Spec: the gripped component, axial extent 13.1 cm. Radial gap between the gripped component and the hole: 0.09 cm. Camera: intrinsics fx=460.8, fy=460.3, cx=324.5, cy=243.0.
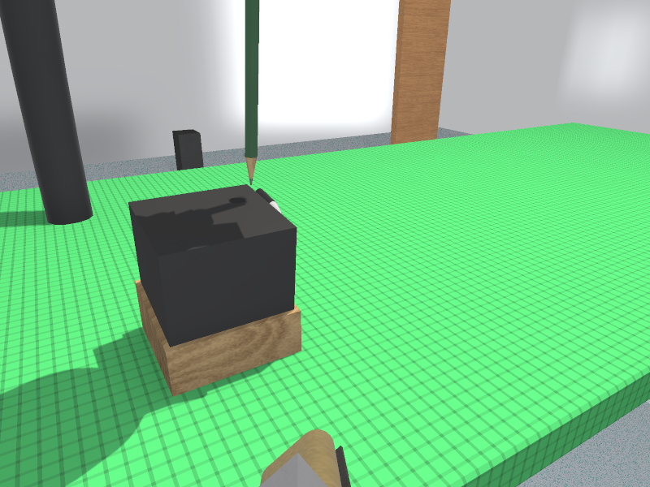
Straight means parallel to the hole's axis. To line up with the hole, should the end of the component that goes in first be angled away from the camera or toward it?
away

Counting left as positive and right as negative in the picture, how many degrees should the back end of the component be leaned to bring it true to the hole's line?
2°

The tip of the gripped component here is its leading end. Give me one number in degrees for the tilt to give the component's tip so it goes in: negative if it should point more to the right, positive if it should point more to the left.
-2°

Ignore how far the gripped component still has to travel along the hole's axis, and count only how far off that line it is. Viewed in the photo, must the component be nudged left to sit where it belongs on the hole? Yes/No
Yes
